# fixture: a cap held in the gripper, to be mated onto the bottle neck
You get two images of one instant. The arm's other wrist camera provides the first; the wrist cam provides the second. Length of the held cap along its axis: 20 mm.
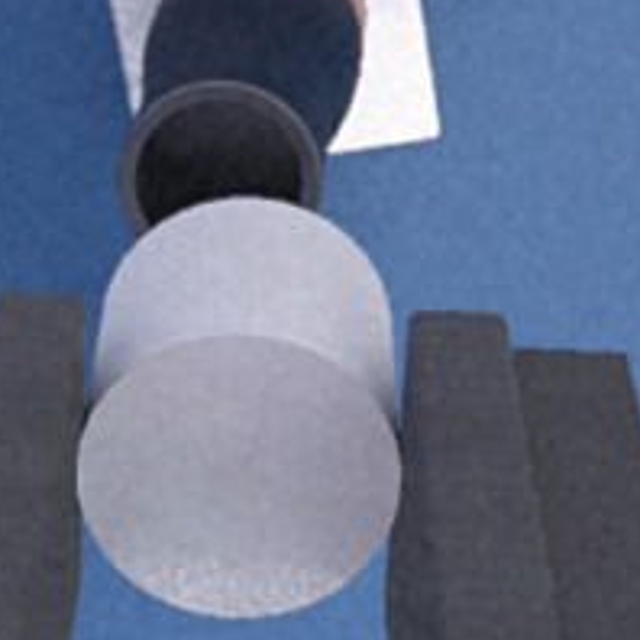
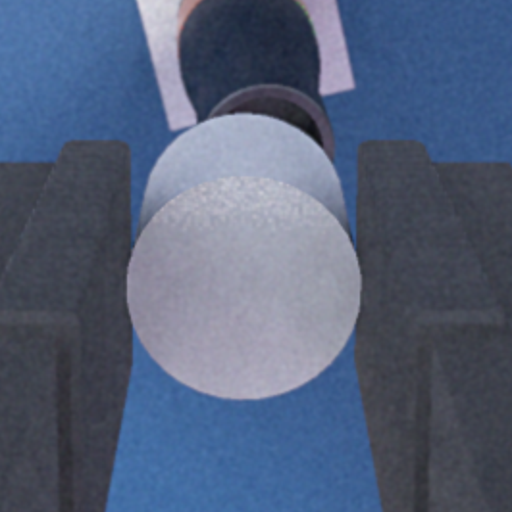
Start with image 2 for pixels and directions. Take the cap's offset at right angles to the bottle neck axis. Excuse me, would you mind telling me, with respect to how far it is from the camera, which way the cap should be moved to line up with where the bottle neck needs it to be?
Farther from the camera
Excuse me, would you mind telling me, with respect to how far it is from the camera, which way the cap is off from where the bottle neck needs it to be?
Too near the camera
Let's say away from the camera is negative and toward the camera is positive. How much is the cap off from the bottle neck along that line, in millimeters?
+3.4 mm
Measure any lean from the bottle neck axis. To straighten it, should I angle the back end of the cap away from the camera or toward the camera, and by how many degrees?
Away from the camera, 5 degrees
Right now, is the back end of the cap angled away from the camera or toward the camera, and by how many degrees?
Toward the camera, 5 degrees
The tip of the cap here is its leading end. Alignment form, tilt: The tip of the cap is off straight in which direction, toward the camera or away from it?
The tip is off straight by 5° away from the camera.
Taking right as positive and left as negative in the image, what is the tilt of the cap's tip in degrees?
2°
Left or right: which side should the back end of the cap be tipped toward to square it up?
Right
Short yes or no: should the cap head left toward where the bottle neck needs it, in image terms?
No
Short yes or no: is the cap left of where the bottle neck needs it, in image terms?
Yes
